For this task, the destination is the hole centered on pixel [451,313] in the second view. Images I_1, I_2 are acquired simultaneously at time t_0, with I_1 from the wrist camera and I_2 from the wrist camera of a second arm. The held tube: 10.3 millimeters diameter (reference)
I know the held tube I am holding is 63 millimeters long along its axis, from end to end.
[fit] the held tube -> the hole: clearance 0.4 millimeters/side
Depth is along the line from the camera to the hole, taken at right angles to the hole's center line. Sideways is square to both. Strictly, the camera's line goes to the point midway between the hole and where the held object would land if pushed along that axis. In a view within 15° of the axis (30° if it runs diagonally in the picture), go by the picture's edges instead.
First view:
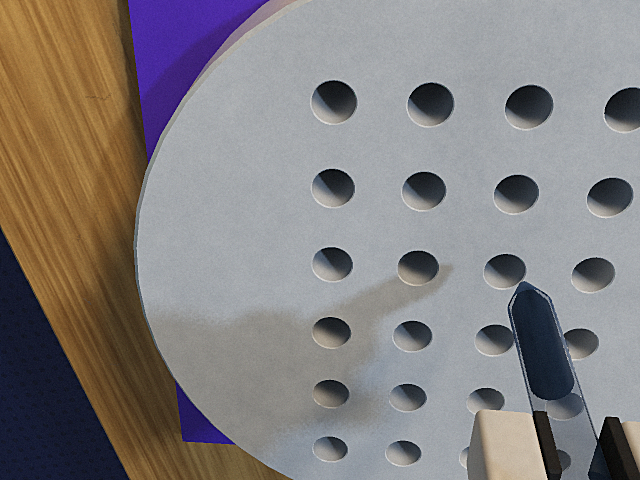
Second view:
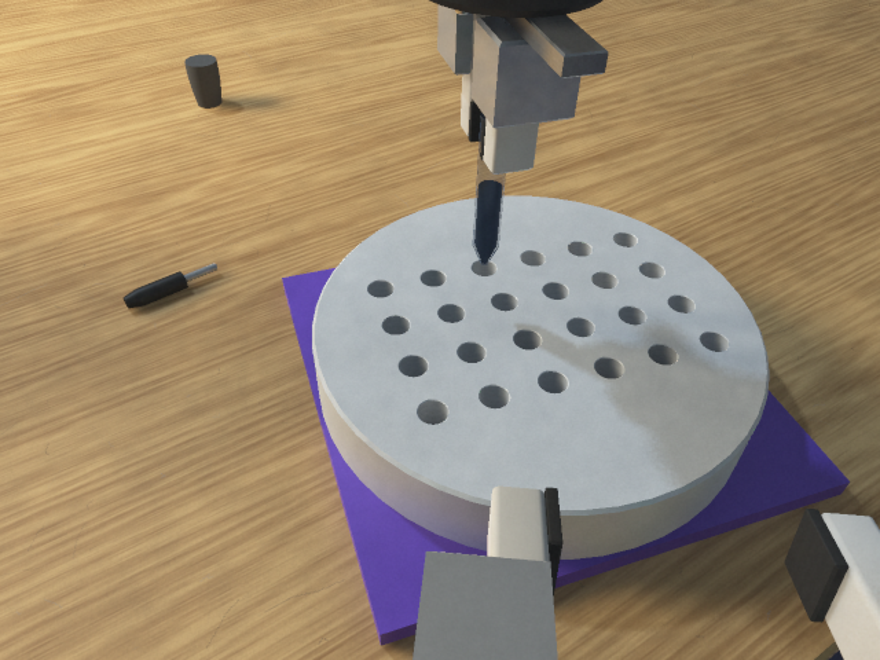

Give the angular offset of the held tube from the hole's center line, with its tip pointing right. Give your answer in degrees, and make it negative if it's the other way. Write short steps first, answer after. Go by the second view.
Tip at x=484, y=263
30 mm back along its center line: x=489, y=199
If it were straight, that would be at x=489, y=199
The difference has a component of 0.0 px right
At about 2.72 px/mm, that's 0.0 / 2.72 = 0.0 mm
Its rear end leans asin(0.0 / 30) = 0° that way
Final answer: 0

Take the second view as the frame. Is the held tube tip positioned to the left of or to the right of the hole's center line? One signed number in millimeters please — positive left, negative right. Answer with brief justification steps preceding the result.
Tip at x=484, y=263, hole at x=451, y=313
Gap along the axis ≈ 22.9 mm
Pushed straight in, it lands at x=480, y=306
Its miss has a component of 28.7 px right
Scale that way ≈ 2.39 px/mm
Offset = 28.7 / 2.39 = 12.0 mm
Final answer: -12.0

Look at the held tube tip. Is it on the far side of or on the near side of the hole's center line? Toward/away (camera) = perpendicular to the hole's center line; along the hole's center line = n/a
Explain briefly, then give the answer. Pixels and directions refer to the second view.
The second view: tip at x=484, y=263, hole at x=451, y=313
The first view: tip at x=523, y=285, hole at x=515, y=194
Let g be the gap along the axis, d the offset away from the second view's camera, and s the offset to the right in the second view
s ≈ 12.0 mm
In the second view it looks 20.2 mm out along the axis: 0.74 g + 0.67 d - 0.02 s = 20.2
In the first view it looks -4.9 mm across the axis (right is positive): 0.7 d - 0.71 s = -4.9
Solving: g = 22.9 mm, d = 5.2 mm
Final answer: far side
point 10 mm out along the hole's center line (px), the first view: x=521, y=213
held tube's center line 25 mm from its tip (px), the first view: x=542, y=350
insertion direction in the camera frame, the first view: [0.08, -0.50, 0.86]
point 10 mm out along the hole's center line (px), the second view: x=452, y=294
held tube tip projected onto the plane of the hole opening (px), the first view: x=510, y=238

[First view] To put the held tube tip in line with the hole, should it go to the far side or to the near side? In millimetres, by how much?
12.2 mm to the near side
